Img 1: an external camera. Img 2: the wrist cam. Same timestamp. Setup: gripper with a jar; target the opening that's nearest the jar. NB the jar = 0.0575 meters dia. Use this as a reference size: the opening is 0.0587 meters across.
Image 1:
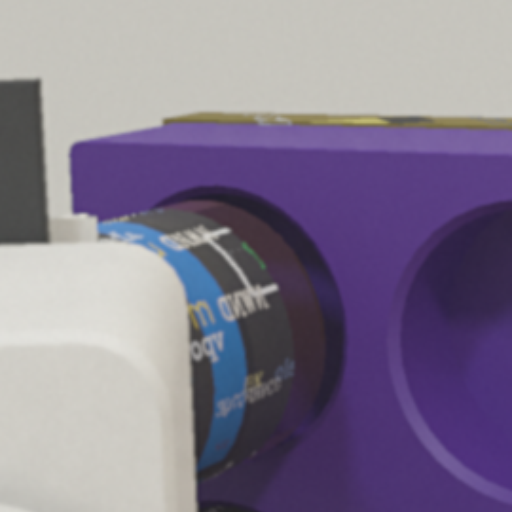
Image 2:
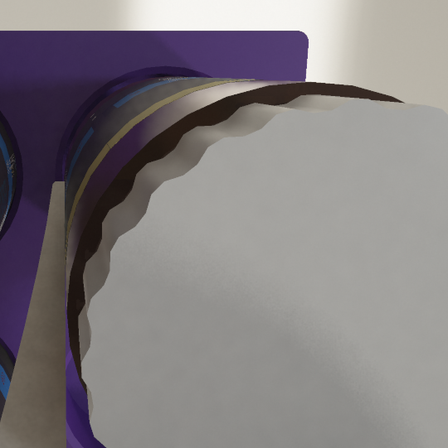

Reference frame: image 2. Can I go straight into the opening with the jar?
Yes. It's lined up and straight, so guide it straight in.
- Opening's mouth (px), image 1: (223, 325)
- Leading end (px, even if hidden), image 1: (215, 329)
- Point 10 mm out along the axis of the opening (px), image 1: (198, 334)
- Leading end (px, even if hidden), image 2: (163, 178)
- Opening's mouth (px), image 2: (161, 175)
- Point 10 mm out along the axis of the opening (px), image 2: (167, 181)
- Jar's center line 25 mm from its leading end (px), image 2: (180, 195)
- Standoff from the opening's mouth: 3 mm
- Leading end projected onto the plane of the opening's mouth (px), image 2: (161, 176)
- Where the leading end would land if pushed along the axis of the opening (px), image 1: (224, 325)
